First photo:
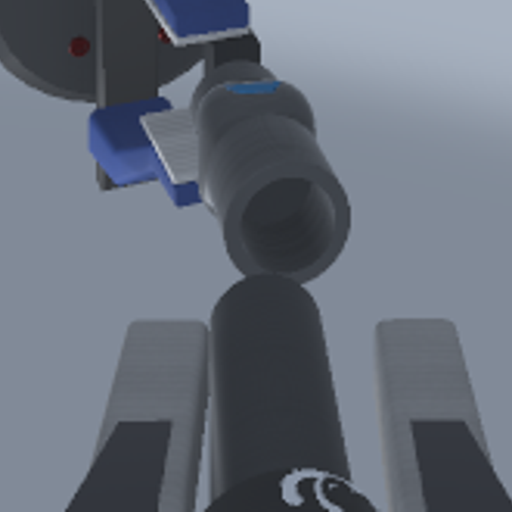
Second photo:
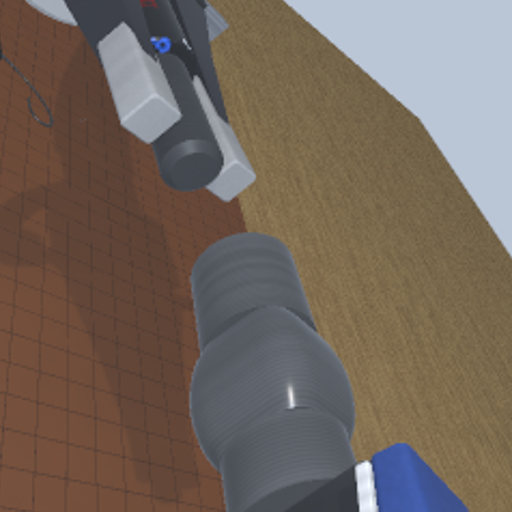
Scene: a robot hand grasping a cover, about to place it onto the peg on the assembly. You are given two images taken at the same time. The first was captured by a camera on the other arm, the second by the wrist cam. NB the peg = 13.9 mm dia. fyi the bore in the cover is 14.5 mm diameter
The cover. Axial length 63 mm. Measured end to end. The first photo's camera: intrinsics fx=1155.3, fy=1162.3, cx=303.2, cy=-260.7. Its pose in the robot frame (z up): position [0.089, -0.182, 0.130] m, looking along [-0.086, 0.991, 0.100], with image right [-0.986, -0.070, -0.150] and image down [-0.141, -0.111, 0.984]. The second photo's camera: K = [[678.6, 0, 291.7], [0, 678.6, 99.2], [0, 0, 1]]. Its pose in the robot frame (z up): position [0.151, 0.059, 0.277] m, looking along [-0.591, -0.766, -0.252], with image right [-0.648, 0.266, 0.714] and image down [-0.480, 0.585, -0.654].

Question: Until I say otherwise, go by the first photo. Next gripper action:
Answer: Tilt the cover's tail end 7° right and 3° away from the camera, pivoting on its leading end. Shift the cover 4.8 mm left and 0.8 mm toward the camera. Then guide it straight on.
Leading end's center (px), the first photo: (288, 225)
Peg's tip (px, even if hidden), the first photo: (264, 321)
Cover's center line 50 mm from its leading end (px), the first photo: (234, 101)
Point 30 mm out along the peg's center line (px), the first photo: (254, 216)
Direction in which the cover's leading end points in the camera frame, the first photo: [0.22, 0.06, -0.97]
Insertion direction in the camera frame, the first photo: [0.08, 0.02, -1.00]
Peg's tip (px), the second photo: (194, 171)
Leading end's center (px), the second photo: (242, 272)
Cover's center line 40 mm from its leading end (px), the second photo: (290, 476)
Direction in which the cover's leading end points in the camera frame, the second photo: [-0.22, -0.47, 0.86]
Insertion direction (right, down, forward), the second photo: [-0.33, -0.52, 0.79]
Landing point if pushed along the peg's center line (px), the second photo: (208, 182)
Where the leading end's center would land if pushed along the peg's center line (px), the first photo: (303, 320)
